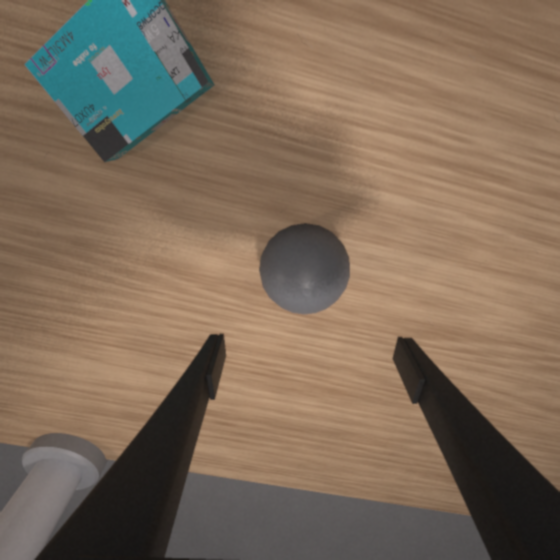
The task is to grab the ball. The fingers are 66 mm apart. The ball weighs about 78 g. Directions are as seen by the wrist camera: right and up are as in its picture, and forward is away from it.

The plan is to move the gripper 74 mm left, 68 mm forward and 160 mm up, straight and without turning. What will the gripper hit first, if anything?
The deck of cards

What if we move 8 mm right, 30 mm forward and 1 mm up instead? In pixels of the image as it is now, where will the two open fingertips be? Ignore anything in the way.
[252, 328] and [386, 331]

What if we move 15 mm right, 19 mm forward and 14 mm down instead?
[266, 364] and [411, 367]
